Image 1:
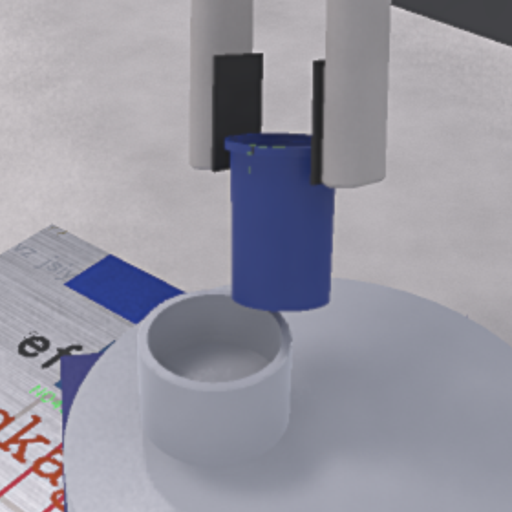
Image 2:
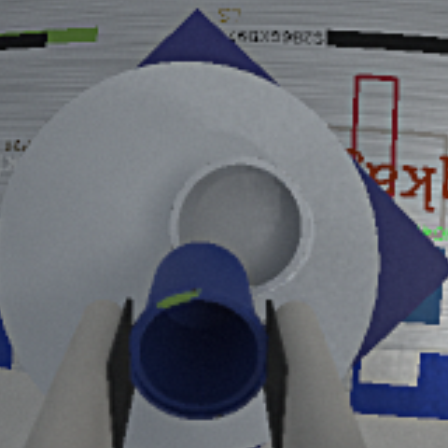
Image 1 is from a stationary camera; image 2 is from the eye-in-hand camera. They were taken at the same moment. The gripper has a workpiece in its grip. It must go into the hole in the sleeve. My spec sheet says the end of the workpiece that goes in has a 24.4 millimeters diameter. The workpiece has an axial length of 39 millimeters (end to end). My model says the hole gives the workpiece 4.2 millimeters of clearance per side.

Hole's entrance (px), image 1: [214, 336]
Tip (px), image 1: [280, 297]
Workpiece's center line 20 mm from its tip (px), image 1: [282, 218]
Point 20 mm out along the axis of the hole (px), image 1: [214, 268]
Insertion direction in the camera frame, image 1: [0.00, 0.89, 0.46]
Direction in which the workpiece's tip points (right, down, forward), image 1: [-0.02, 0.99, 0.10]
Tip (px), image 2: [200, 287]
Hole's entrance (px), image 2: [238, 226]
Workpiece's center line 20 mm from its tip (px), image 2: [199, 319]
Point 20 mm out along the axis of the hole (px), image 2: [224, 222]
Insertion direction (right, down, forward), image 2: [0.18, 0.01, 0.98]
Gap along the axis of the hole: 5.5 mm
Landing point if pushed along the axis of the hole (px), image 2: [205, 286]
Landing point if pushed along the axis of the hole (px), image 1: [280, 315]
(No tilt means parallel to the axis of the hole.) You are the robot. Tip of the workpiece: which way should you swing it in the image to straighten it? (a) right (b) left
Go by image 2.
a
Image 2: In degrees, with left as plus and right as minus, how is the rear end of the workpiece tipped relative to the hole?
-11°
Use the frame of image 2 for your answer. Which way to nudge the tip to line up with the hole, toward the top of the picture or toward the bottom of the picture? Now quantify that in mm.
Up, 15.7 mm
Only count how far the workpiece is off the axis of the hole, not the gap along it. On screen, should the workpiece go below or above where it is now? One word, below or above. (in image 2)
above
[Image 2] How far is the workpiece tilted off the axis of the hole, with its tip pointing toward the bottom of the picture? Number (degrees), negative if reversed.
-18
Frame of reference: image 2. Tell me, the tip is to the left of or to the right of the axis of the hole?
Left
